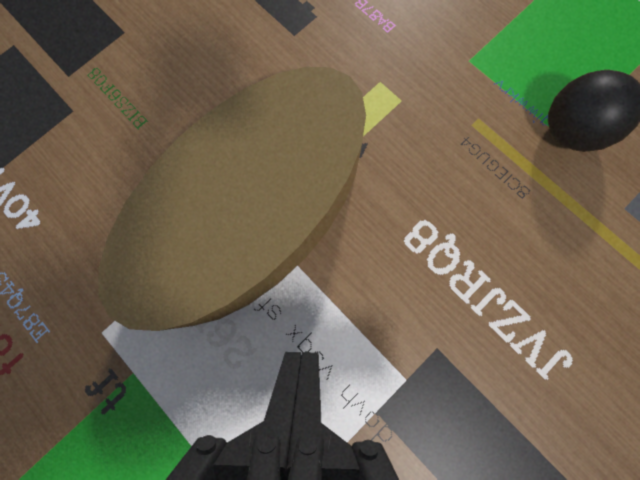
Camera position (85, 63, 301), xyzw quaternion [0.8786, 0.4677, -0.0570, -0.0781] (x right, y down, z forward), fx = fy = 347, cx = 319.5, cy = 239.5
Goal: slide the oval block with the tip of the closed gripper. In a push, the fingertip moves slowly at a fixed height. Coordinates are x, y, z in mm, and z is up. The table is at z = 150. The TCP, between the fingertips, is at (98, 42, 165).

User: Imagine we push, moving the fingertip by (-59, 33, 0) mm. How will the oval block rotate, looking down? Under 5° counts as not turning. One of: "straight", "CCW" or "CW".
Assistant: CCW

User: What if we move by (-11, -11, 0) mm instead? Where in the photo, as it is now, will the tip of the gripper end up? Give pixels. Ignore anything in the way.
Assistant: (260, 360)
